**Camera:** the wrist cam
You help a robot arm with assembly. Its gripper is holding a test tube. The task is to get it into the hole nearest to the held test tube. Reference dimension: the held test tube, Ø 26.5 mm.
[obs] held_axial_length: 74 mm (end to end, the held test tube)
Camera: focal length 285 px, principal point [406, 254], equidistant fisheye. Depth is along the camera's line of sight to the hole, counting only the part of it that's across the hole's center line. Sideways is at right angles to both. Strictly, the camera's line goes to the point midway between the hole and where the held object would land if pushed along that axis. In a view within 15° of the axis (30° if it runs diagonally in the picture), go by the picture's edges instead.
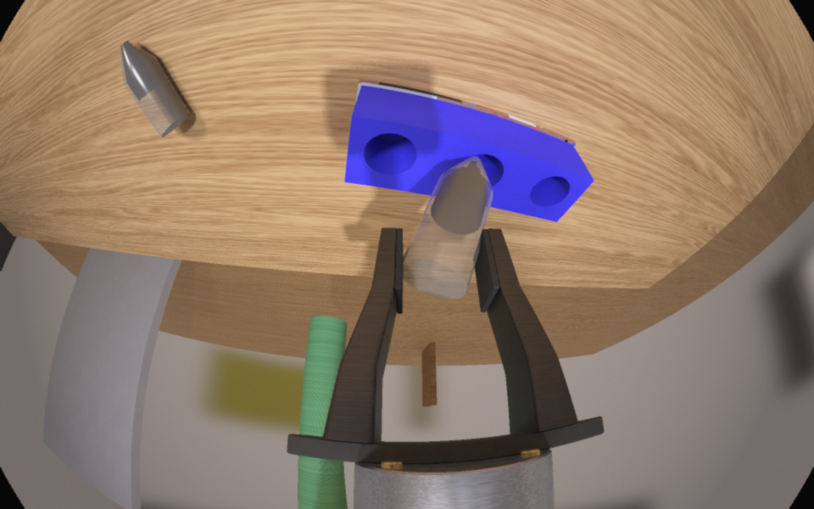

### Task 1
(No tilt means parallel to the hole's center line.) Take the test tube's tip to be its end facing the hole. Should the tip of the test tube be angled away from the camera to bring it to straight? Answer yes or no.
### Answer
no
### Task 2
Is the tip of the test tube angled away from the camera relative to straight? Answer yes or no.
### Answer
yes
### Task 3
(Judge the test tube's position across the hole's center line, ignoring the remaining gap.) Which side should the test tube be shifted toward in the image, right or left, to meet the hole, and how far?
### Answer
Right, 1 mm
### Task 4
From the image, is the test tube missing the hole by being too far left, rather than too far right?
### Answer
Yes
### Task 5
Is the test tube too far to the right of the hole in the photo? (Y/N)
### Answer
N
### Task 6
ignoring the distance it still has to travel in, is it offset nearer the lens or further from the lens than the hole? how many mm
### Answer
nearer the lens, 12 mm
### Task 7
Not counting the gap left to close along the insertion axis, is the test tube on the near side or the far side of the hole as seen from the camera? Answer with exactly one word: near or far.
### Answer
near
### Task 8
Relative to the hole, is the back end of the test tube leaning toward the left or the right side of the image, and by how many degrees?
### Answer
Toward the left side, 19 degrees
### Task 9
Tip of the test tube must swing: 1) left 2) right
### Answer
1
